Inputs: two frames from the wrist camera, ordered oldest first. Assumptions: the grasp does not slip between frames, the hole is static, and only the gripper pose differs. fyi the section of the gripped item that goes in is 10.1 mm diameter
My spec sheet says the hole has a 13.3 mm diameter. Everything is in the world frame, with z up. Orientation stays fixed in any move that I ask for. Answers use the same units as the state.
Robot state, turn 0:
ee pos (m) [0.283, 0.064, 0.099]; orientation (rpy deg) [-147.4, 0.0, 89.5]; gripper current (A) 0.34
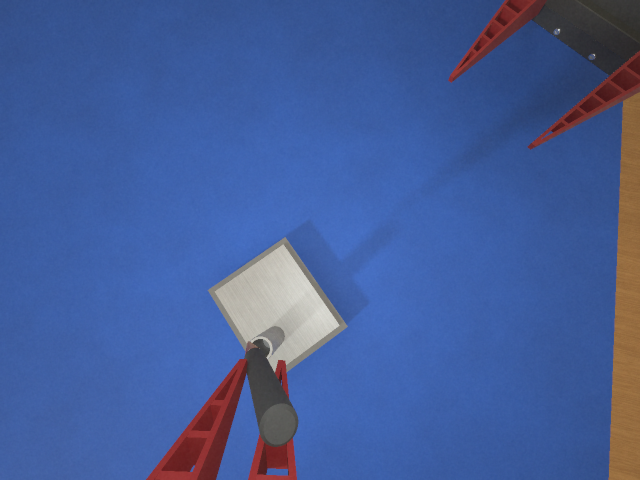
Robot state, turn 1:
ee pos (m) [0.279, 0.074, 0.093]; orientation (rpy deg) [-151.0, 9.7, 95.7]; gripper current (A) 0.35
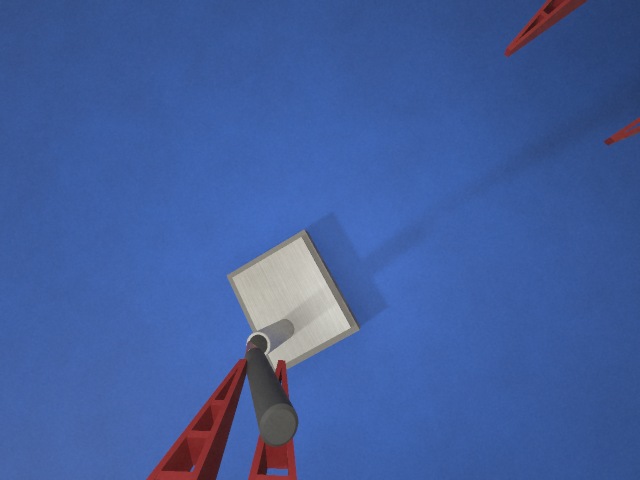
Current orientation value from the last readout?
[-151.0, 9.7, 95.7]
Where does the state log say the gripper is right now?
[0.279, 0.074, 0.093]
